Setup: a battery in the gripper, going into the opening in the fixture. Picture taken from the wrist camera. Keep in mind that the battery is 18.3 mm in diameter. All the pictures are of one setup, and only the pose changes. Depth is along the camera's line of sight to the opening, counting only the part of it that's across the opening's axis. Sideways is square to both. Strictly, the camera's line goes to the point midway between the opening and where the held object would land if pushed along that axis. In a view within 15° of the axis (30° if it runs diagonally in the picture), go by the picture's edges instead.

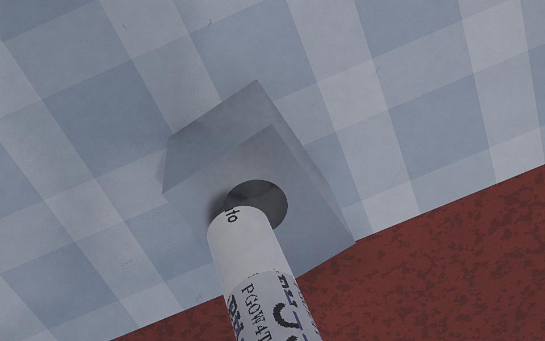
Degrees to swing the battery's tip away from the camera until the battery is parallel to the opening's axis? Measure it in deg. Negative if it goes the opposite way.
8
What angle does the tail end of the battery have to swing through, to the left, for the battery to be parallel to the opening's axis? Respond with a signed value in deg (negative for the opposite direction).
9
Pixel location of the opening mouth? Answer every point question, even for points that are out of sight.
(255, 208)
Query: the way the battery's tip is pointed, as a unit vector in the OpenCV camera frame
[-0.29, -0.55, 0.78]

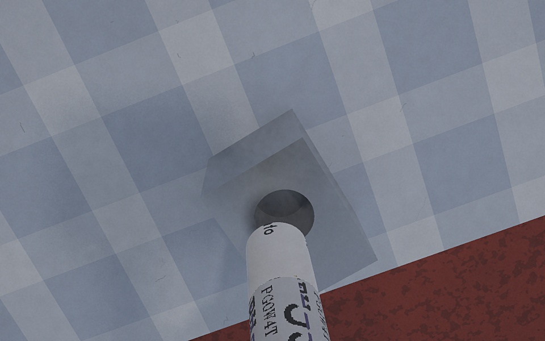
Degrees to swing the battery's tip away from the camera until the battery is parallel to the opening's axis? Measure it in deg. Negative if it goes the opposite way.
6
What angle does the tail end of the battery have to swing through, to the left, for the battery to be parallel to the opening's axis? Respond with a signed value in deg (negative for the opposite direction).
1
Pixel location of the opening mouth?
(284, 217)
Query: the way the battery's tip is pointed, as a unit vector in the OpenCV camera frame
[-0.08, -0.43, 0.90]

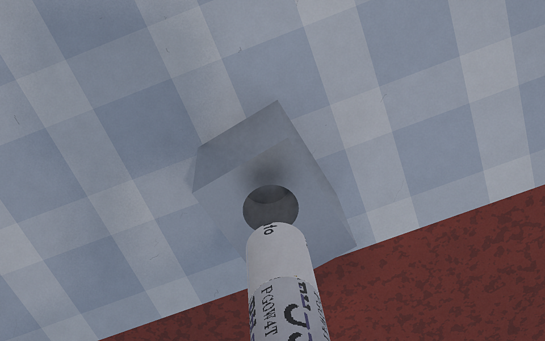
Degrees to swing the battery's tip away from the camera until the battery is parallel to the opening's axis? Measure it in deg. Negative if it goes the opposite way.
0
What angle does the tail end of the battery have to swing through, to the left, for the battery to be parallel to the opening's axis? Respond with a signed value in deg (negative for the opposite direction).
0
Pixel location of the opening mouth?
(270, 209)
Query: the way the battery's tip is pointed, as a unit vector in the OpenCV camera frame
[-0.08, -0.43, 0.90]

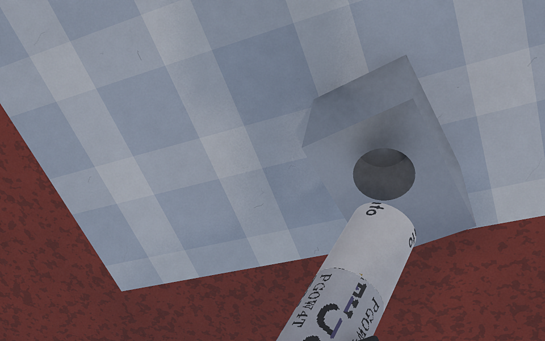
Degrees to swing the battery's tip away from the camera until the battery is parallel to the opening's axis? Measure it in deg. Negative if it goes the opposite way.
5
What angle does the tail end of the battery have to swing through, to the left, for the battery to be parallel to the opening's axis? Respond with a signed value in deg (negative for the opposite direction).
-20
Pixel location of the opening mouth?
(383, 175)
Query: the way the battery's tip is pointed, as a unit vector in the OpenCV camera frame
[0.48, -0.56, 0.68]

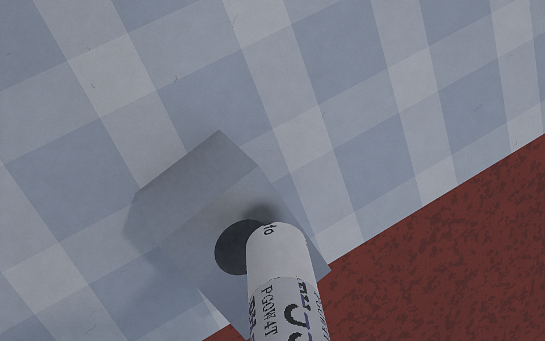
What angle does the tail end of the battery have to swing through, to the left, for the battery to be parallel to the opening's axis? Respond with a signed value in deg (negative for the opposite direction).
-18
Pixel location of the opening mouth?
(244, 247)
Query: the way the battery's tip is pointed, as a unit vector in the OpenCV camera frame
[-0.08, -0.43, 0.90]

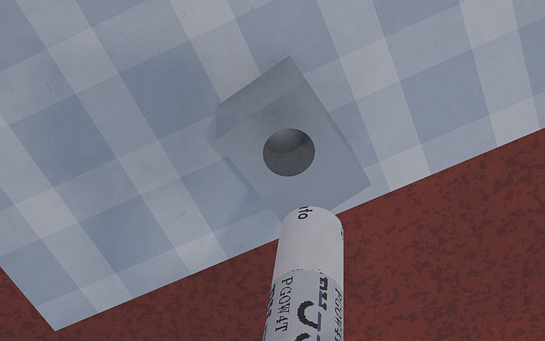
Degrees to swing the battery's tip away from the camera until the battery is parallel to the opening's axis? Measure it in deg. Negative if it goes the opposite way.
4
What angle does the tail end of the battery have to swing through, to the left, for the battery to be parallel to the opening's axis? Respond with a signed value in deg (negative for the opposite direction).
-12
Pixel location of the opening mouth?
(288, 153)
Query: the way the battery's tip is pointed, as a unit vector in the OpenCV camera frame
[0.11, -0.53, 0.84]

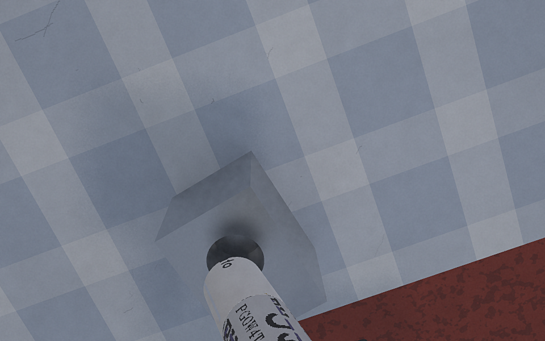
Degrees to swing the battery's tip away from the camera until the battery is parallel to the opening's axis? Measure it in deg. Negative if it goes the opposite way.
-8
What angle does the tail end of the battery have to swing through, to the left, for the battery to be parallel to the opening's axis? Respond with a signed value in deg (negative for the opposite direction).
15
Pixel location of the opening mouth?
(235, 261)
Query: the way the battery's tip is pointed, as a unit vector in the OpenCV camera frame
[-0.31, -0.21, 0.93]
